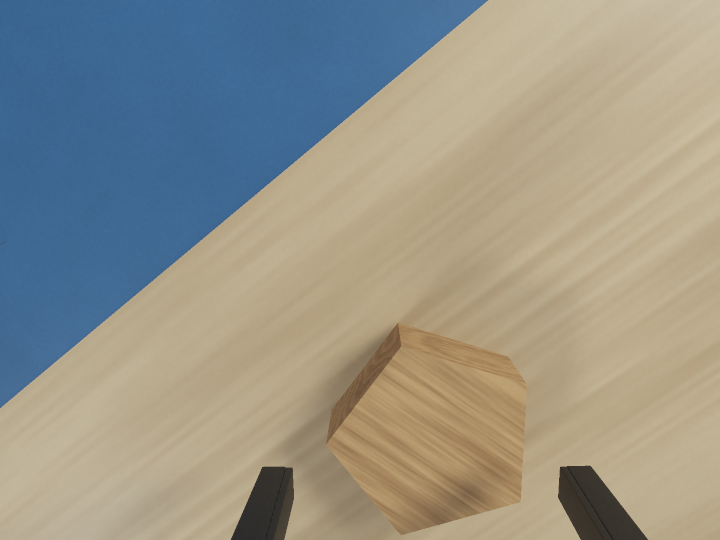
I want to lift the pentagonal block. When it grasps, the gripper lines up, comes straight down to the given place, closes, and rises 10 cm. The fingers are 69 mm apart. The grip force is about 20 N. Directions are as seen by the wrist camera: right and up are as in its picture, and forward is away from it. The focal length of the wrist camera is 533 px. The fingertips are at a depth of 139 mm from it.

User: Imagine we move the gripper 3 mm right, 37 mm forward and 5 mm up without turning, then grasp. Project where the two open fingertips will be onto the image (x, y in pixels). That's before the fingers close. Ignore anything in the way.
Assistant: [316, 421] and [525, 420]

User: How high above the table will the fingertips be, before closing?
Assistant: 9 mm

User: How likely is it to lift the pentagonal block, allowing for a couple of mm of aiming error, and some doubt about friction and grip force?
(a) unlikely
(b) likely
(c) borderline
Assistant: b

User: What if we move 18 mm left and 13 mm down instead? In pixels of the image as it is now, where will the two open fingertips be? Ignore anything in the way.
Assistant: [225, 532] and [488, 533]

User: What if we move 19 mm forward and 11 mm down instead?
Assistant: [301, 492] and [534, 491]
